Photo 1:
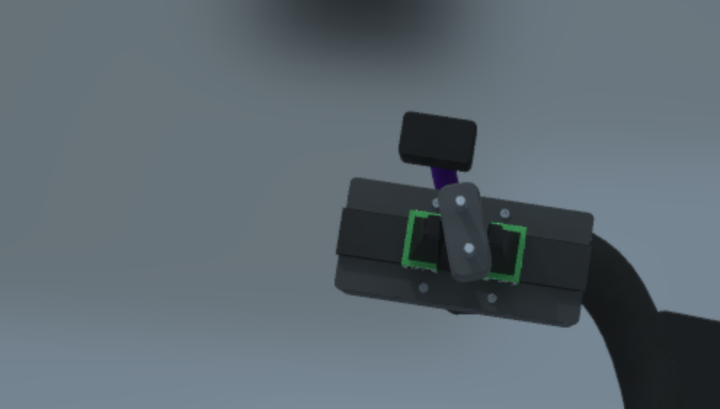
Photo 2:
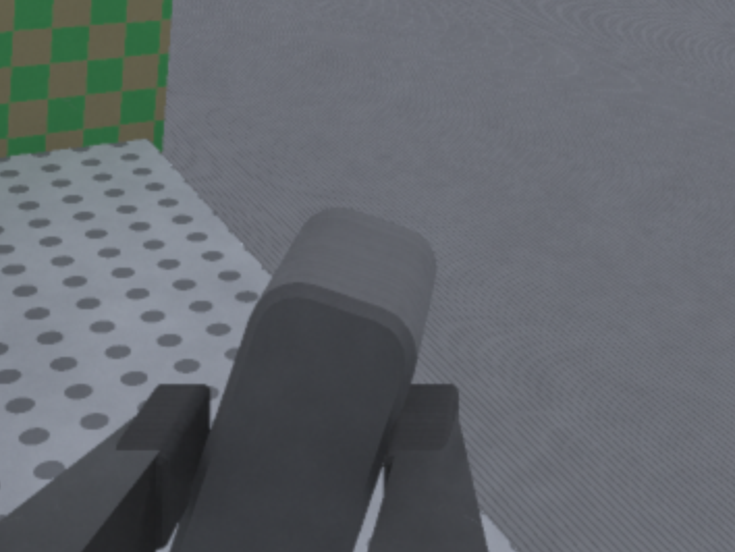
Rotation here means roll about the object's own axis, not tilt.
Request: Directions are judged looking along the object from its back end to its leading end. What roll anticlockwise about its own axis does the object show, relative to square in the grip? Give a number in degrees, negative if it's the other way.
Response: -19

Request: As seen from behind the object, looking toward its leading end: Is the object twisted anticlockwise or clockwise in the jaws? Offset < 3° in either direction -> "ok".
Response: Clockwise

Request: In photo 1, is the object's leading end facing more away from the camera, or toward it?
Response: Toward

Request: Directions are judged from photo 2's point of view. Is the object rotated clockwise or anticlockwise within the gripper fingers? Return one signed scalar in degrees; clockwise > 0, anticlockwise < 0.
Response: +19
